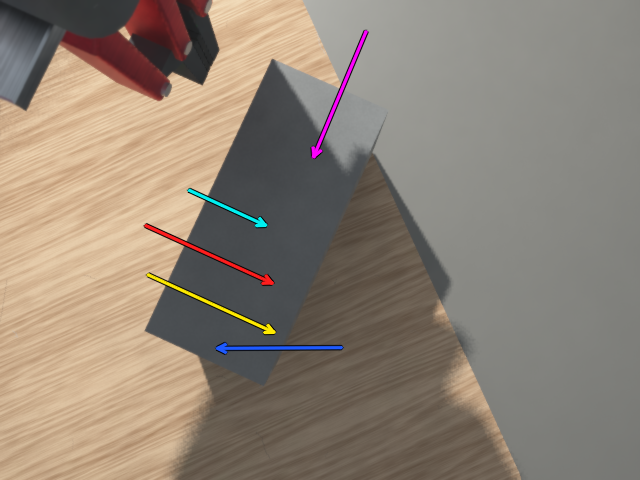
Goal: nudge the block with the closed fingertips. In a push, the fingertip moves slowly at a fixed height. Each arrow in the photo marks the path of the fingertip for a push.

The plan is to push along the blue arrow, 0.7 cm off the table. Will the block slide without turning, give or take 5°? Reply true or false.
false
